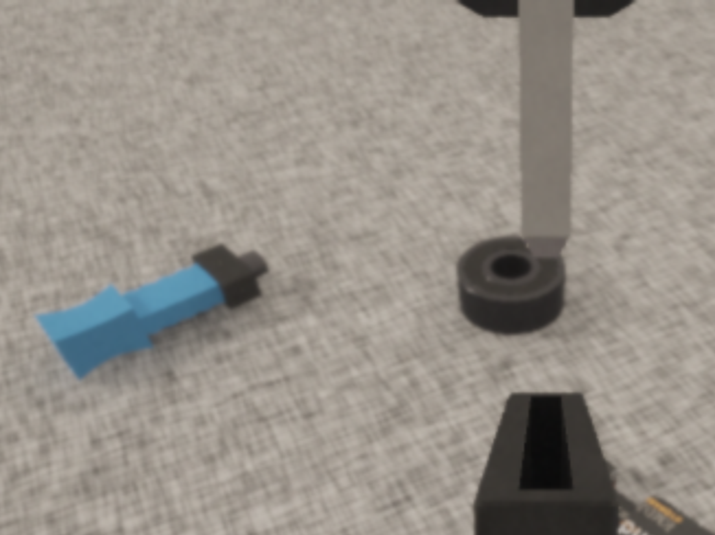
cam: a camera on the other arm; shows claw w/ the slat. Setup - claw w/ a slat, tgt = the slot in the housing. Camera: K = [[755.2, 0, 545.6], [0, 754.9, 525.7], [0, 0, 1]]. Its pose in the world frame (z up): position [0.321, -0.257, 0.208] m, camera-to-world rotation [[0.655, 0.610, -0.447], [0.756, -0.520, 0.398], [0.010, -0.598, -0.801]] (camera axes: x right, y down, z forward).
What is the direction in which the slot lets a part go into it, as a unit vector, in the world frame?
[0.44, -0.37, -0.82]
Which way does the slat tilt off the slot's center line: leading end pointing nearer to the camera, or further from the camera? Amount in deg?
0°
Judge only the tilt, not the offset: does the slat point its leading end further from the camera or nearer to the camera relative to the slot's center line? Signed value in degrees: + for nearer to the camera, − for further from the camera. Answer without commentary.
0
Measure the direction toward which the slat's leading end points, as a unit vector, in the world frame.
[0.44, -0.37, -0.82]
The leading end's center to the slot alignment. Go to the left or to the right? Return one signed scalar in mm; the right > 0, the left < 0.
0
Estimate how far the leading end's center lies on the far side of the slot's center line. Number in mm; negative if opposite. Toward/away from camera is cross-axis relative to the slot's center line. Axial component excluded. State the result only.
0
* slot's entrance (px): (546, 429)
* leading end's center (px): (546, 250)
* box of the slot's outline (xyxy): [518, 395, 573, 490]
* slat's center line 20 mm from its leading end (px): (546, 48)
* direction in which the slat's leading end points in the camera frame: [0.00, 0.95, 0.31]
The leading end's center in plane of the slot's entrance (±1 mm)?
no
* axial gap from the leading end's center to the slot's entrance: 20 mm
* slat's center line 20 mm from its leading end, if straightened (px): (546, 48)
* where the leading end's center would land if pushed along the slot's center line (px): (546, 429)
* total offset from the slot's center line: 0 mm
